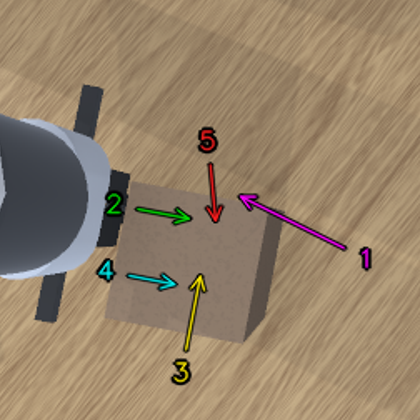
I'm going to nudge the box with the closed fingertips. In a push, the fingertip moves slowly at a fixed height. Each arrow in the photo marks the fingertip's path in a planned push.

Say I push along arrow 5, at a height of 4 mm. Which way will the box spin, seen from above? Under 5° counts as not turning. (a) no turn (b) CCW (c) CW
a
